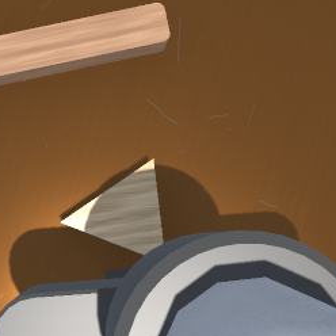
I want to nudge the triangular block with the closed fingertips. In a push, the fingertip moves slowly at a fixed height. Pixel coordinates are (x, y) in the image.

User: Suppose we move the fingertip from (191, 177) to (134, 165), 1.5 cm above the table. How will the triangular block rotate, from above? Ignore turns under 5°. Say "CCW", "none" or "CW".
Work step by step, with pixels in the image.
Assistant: In the image, it goes mostly left.
The center of mass is at (125, 215).
The push's line passes above the center of mass.
Pushing left, above the center of mass, turns it counterclockwise.
Answer: CCW
